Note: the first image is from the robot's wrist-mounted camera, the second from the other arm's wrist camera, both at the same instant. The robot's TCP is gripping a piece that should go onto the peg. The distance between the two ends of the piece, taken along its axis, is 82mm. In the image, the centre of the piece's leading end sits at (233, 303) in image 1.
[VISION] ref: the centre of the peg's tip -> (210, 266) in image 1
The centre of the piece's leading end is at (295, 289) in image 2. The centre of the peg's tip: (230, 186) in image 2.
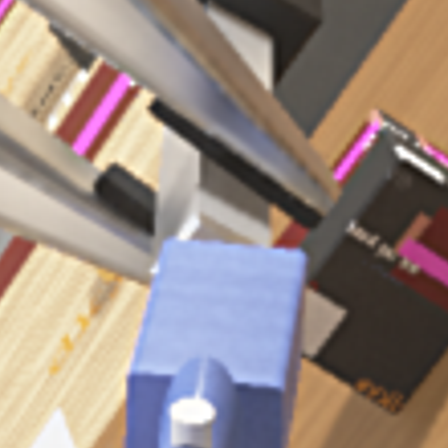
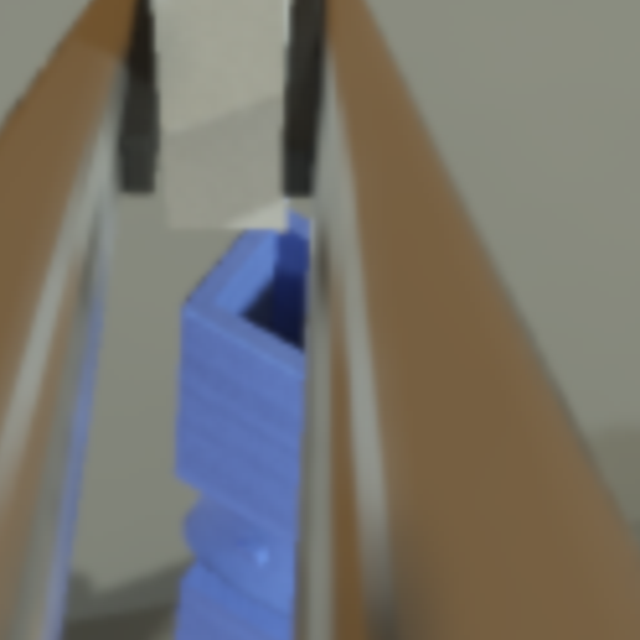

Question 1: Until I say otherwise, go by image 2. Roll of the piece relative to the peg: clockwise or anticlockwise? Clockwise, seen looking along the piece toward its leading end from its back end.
Anticlockwise
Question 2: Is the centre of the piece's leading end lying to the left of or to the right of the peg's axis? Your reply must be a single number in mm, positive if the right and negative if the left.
+4
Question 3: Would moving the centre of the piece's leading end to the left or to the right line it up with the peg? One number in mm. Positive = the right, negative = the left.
-4
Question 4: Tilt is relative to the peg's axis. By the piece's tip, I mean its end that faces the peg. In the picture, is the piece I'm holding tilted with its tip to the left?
No
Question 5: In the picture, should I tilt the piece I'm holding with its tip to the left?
Yes
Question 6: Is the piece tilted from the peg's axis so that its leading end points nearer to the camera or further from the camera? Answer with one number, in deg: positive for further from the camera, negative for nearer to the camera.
+5
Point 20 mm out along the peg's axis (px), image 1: (204, 398)
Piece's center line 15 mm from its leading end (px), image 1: (210, 409)
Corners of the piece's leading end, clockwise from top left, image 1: (163, 235), (308, 249), (301, 369), (161, 355)
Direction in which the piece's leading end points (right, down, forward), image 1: [0.18, -0.47, 0.87]
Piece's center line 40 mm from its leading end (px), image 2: (266, 610)
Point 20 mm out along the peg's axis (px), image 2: (236, 351)
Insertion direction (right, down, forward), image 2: [0.00, -0.71, -0.71]
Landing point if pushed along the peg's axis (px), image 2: (294, 189)
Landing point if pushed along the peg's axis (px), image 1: (235, 230)
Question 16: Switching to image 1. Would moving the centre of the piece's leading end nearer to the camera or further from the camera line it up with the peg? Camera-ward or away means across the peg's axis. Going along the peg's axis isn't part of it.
Further
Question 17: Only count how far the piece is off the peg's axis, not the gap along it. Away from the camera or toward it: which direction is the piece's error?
Toward the camera.
